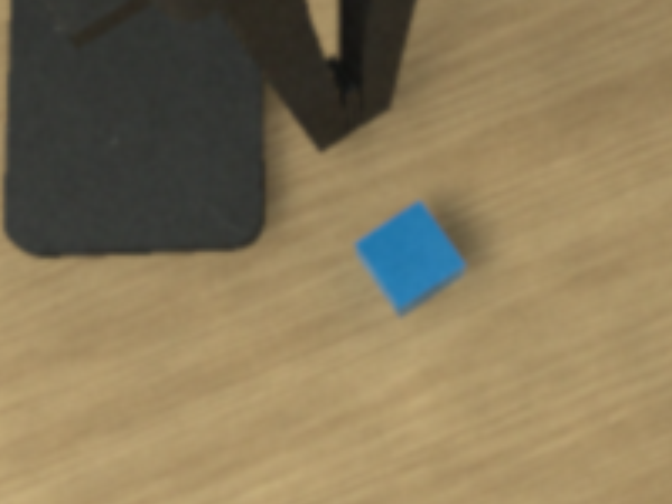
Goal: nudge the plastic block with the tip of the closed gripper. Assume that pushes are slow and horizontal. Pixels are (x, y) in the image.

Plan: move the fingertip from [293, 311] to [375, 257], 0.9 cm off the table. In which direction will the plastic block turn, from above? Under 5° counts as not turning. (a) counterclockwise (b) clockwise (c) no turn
b
